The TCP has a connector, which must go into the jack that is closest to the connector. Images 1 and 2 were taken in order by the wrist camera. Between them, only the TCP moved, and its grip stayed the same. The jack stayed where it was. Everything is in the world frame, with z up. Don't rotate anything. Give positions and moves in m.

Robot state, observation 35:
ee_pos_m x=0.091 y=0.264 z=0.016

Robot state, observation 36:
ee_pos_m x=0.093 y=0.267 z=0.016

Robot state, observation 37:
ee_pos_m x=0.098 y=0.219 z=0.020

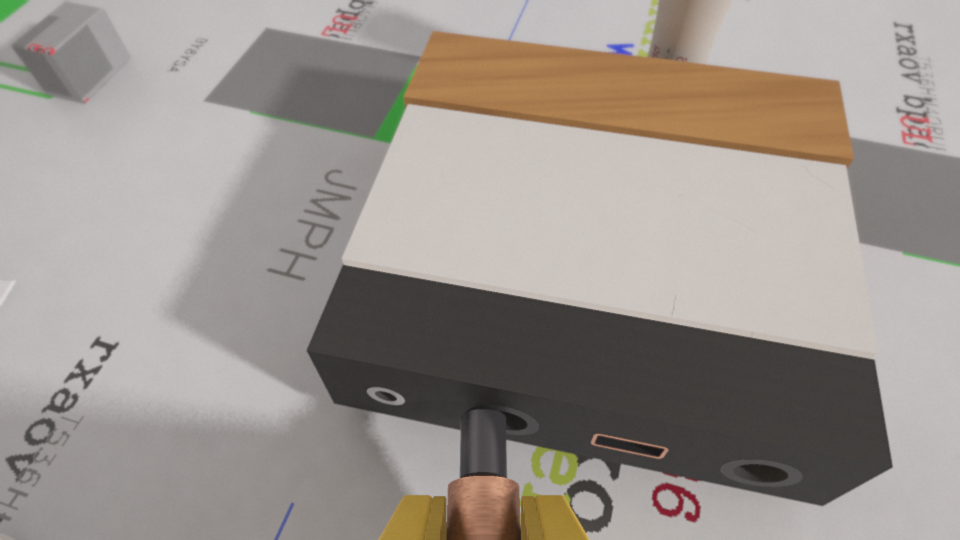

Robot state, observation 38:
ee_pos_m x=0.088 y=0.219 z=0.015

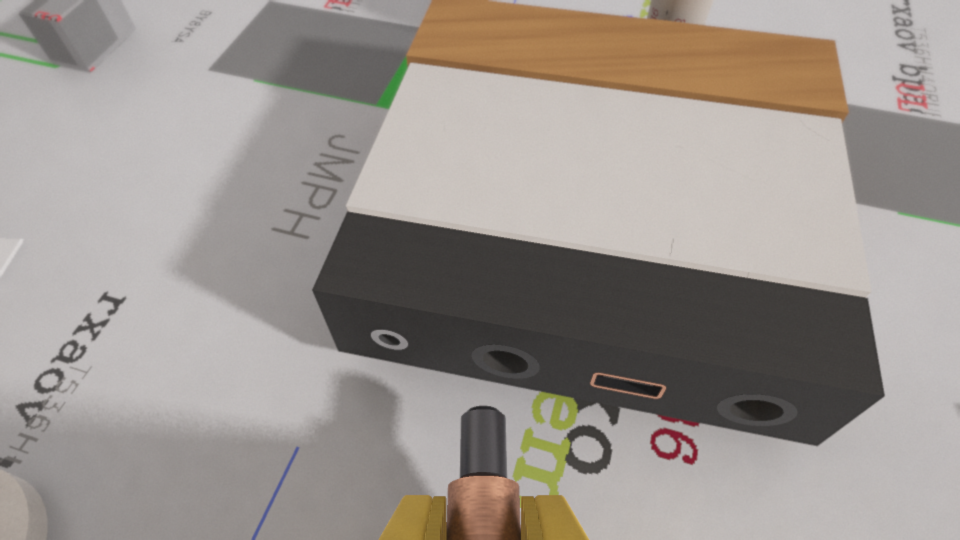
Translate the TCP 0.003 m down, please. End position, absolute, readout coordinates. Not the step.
x=0.088 y=0.219 z=0.012

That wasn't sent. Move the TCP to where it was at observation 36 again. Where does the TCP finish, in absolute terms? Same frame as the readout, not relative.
x=0.093 y=0.267 z=0.016
